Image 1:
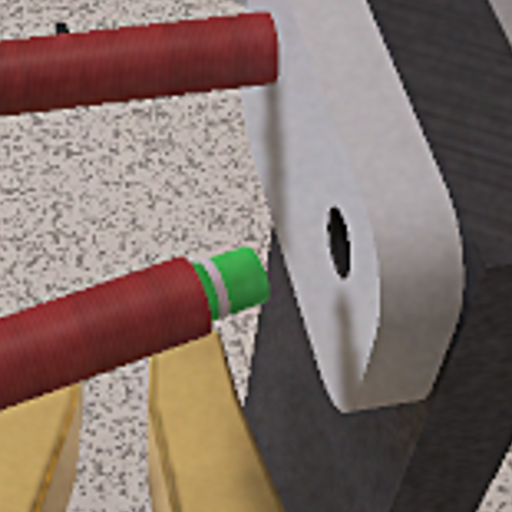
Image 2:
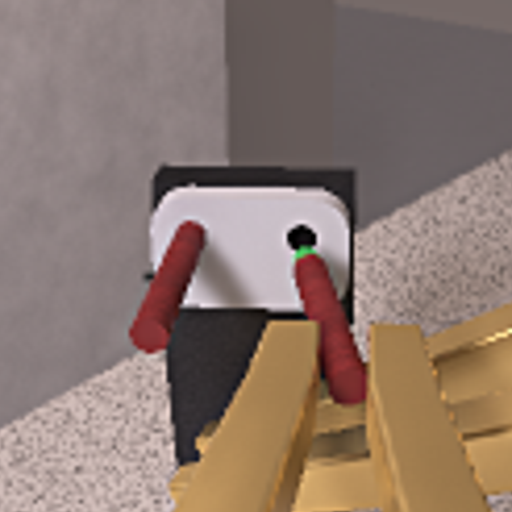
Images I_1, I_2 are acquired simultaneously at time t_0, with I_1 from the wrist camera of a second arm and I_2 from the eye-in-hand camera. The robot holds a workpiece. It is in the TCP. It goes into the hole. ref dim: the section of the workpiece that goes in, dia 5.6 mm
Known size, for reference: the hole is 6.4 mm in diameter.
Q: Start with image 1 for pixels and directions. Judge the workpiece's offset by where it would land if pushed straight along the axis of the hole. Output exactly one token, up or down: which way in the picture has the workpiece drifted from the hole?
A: down
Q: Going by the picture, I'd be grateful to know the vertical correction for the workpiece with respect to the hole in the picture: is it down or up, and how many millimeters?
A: Up, 1.7 mm
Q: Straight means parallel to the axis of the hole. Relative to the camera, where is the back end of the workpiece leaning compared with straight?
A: Toward the camera
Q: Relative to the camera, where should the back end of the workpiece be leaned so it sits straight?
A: Away from the camera
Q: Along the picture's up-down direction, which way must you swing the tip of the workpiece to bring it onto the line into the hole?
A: Downward
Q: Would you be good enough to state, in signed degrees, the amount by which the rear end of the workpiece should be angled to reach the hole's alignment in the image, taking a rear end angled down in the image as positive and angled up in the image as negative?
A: -11°
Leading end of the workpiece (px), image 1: (256, 273)
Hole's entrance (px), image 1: (338, 243)
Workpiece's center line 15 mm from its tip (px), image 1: (104, 327)
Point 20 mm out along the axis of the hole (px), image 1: (127, 273)
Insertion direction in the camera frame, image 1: [0.98, -0.14, 0.16]
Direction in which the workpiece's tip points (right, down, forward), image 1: [0.91, -0.31, 0.27]
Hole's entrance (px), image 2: (301, 238)
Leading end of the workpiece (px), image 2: (305, 257)
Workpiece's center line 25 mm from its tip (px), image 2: (324, 311)
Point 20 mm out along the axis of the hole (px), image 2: (295, 277)
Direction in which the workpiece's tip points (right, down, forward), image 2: [-0.24, -0.44, 0.87]
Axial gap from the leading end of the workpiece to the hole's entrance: 0.82 cm
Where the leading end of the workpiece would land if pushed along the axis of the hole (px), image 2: (307, 242)
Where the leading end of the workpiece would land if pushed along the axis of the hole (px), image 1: (341, 261)
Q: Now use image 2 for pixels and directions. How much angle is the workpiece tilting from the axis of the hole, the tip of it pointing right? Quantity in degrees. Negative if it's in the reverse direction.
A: -12
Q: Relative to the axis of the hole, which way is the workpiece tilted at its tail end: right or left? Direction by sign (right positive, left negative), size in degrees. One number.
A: 12
